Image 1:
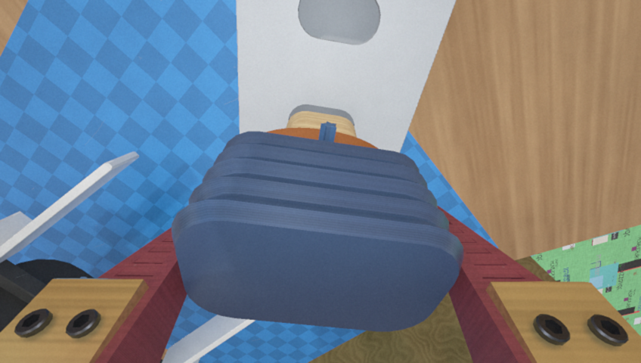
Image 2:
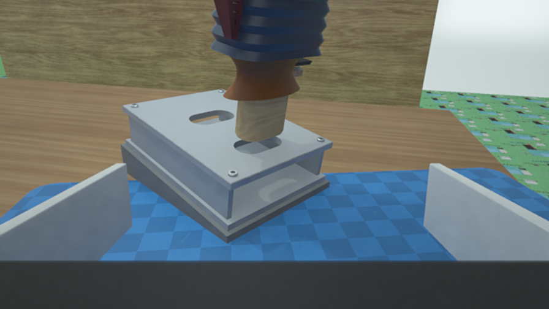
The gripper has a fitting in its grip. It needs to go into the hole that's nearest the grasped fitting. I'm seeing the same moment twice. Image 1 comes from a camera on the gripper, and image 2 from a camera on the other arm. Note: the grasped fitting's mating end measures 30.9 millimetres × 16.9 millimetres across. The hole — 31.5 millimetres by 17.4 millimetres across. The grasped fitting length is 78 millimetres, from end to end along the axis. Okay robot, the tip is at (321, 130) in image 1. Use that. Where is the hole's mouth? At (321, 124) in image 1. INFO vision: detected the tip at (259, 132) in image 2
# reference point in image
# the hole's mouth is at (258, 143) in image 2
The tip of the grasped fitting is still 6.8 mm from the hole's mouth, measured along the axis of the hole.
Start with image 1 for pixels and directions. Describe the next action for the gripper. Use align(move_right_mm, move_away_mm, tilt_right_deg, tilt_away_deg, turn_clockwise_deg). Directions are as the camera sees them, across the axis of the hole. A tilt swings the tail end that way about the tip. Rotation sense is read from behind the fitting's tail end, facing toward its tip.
align(0.0, 0.0, 0, 0, 0)

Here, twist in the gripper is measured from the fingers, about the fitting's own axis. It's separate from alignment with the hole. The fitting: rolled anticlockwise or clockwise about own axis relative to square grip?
clockwise

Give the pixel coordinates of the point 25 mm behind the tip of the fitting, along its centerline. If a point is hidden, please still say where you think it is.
(320, 157)

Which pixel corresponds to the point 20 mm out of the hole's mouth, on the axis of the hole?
(320, 143)

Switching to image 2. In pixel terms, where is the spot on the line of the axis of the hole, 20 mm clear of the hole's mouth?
(262, 110)

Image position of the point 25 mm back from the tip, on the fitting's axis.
(264, 89)

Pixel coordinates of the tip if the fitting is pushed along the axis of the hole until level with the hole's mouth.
(258, 143)

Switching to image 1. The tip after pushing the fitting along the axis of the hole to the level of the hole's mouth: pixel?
(321, 124)

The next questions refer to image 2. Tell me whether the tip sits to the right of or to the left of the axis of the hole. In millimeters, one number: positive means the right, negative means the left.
0.0
